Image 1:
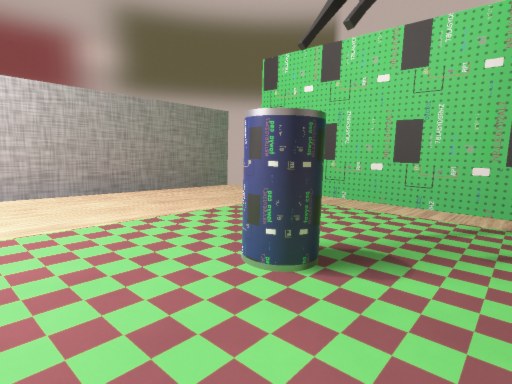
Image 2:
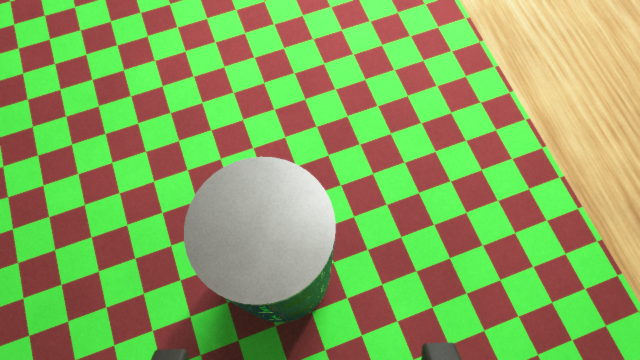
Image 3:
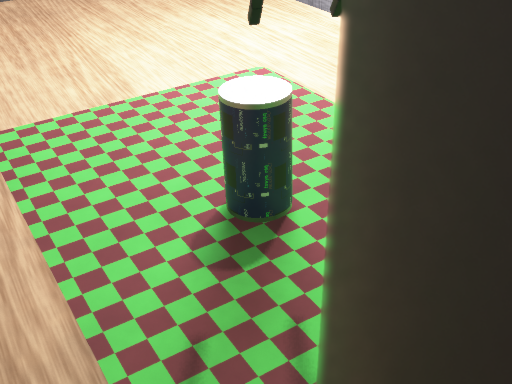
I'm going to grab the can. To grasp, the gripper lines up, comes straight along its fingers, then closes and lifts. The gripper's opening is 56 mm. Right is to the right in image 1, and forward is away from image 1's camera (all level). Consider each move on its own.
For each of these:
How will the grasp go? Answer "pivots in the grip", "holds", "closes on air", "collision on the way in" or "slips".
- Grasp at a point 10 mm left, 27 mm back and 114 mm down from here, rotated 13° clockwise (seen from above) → slips
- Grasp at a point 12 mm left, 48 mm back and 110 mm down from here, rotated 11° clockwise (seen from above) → collision on the way in
